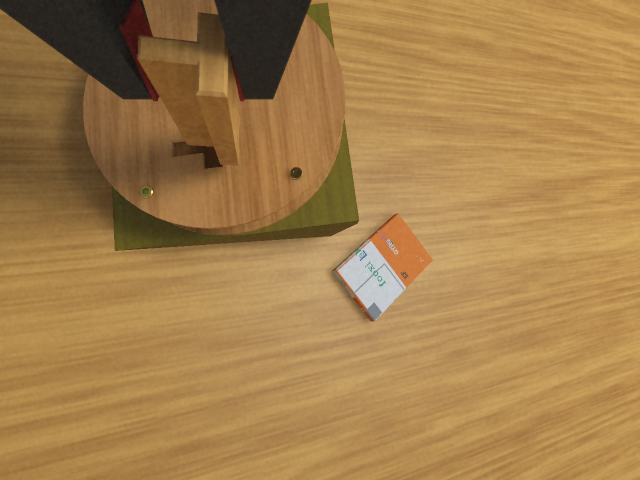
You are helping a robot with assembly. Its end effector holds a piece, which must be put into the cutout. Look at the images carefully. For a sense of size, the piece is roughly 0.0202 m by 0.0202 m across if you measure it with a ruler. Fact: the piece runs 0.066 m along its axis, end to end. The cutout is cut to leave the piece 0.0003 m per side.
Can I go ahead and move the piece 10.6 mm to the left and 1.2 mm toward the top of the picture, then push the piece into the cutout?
No. Tilt the piece's back end 10 deg to the left and 5 deg toward the top of the picture, pivoting on its tip. Roll it 7 deg anticlockwise, as seen from its back end. Then make that move, and guide it straight in.
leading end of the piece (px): (214, 140)
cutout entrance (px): (195, 146)
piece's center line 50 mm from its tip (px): (194, 82)
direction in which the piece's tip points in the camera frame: [-0.18, 0.05, 0.98]

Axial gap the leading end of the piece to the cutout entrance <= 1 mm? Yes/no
no
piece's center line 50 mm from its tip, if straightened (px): (160, 65)
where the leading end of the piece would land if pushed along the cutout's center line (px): (219, 148)
